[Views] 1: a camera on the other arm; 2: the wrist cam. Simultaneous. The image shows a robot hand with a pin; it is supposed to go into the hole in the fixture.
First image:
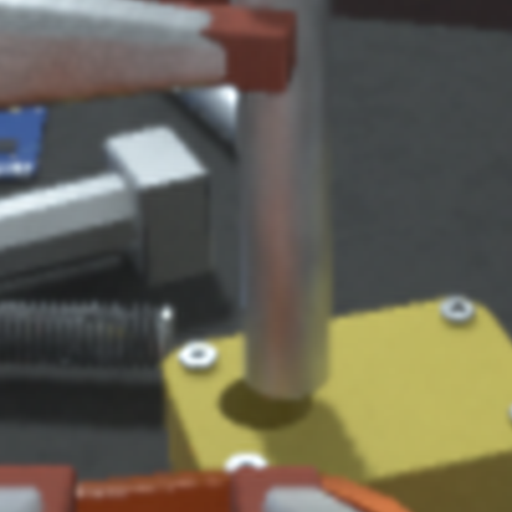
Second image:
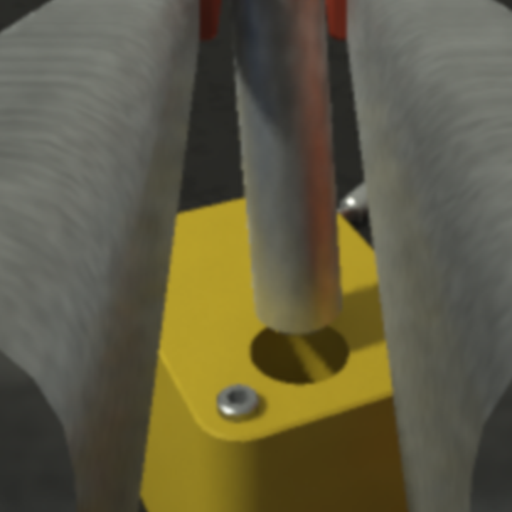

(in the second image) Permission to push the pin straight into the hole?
No. Tilt the pin's top 4° to the right, pivoting on its tip. Shift the pin 3 mm nearer to the camera. Then guide it straight in.
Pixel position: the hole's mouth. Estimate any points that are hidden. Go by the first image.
(265, 401)
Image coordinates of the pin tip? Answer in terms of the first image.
(287, 383)
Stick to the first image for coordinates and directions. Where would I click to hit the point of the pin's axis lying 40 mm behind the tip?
(283, 113)
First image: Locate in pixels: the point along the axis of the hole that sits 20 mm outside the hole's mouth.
(261, 279)
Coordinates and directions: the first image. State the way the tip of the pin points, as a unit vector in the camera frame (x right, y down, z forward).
[0.06, 0.84, 0.54]
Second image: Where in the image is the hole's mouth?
(299, 350)
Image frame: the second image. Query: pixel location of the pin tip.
(299, 314)
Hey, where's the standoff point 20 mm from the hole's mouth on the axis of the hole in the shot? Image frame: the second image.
(300, 219)
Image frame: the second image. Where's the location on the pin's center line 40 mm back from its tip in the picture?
(279, 44)
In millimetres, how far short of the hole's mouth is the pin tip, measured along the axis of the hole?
3 mm
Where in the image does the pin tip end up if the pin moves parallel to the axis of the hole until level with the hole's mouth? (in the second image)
(299, 335)
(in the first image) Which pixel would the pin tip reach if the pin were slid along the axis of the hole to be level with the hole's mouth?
(287, 402)
